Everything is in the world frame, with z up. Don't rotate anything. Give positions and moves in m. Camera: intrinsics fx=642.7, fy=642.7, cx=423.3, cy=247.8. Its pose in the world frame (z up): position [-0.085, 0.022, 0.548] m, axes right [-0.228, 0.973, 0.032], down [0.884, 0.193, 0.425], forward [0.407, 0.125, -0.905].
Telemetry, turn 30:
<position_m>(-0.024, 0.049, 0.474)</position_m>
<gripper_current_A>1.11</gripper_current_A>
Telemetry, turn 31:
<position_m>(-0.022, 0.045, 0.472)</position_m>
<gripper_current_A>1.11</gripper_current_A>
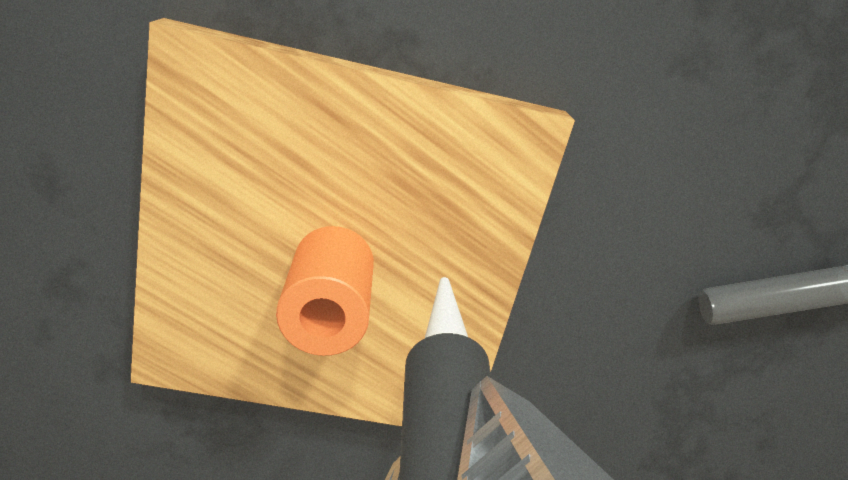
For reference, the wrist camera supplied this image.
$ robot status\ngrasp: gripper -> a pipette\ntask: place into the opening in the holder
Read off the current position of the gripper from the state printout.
(-0.022, 0.045, 0.472)
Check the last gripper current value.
1.11 A
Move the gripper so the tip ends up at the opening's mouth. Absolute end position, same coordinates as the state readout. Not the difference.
(-0.003, 0.022, 0.464)
